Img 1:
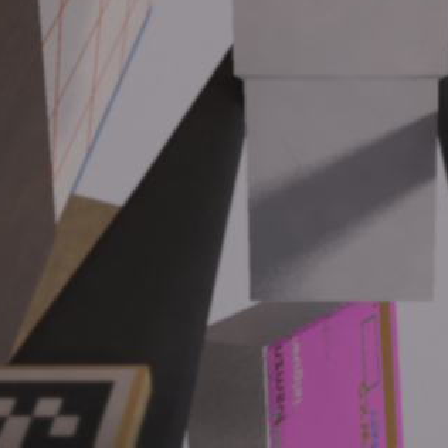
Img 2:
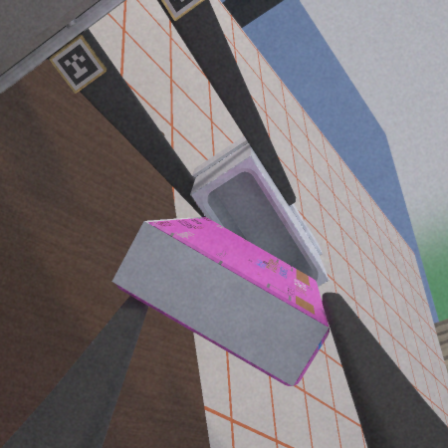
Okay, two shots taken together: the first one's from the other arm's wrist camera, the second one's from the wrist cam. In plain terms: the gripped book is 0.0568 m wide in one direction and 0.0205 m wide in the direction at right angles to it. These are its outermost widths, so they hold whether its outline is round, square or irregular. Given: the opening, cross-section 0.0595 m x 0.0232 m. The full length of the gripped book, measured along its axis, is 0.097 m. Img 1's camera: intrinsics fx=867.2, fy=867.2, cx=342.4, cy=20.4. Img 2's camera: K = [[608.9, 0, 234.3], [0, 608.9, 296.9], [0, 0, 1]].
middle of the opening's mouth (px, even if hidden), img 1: [341, 219]
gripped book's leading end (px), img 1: [300, 303]
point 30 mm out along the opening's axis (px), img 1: [341, 349]
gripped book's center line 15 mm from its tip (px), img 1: [304, 374]
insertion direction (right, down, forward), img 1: [0.00, -0.98, -0.19]
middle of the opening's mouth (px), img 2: [261, 238]
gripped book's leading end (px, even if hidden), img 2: [249, 269]
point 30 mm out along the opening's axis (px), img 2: [264, 260]
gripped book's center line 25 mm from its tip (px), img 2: [243, 275]
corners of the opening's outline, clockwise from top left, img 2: [203, 197], [248, 168], [317, 278], [274, 303]
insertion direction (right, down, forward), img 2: [0.01, -0.38, 0.93]
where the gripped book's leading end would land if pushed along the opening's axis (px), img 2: [248, 254]
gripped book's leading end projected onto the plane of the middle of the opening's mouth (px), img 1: [299, 213]
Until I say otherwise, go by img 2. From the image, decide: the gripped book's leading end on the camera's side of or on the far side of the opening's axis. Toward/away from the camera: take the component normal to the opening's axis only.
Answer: far side
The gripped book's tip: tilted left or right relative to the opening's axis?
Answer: right
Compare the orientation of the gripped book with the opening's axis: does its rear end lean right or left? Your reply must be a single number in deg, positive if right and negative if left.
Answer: -4
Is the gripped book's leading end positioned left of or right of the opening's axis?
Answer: left
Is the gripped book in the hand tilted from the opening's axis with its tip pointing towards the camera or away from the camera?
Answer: away
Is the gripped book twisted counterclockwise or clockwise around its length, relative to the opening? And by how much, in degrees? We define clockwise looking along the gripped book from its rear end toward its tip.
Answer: 28° counterclockwise
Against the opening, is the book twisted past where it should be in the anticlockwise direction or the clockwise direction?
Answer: anticlockwise
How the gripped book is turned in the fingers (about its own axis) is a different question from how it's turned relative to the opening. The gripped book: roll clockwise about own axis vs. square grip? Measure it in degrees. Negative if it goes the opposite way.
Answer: 29
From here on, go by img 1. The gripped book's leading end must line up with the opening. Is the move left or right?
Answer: right
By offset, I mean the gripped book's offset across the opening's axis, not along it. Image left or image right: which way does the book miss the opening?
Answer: Image left
